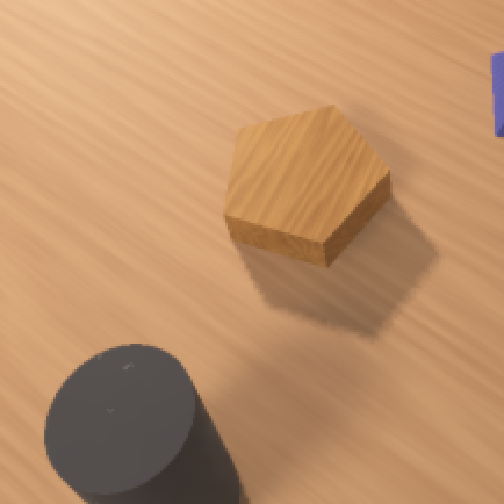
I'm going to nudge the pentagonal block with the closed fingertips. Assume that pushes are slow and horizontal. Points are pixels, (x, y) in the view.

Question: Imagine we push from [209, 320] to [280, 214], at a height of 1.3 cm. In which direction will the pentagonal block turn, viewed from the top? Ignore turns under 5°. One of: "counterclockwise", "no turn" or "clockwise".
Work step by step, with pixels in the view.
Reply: In the view, it goes mostly up.
The center of mass is at [304, 183].
The push's line passes through the center of mass.
Pushing up, through the center of mass, slides it with almost no turn.
Answer: no turn
